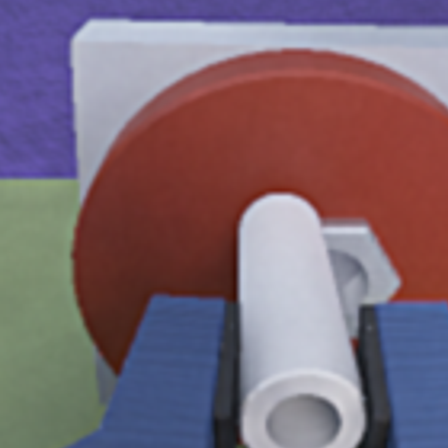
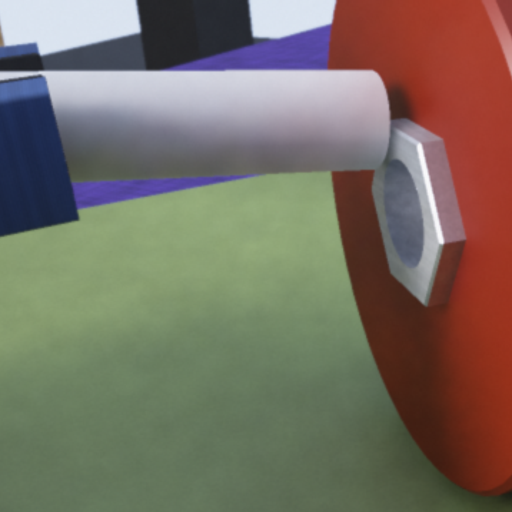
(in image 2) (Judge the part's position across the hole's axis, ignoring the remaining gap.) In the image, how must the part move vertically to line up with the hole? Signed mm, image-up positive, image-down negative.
-14 mm

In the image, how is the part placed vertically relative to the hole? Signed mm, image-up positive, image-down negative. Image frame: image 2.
+14 mm

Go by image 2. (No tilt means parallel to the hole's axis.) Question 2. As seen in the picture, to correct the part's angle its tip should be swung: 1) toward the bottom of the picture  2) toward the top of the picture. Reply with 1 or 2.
2

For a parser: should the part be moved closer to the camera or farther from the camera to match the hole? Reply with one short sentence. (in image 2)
It should be moved closer to the camera.

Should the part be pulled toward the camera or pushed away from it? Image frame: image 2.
pulled

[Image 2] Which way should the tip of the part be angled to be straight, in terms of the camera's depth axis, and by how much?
Toward the camera, 3°
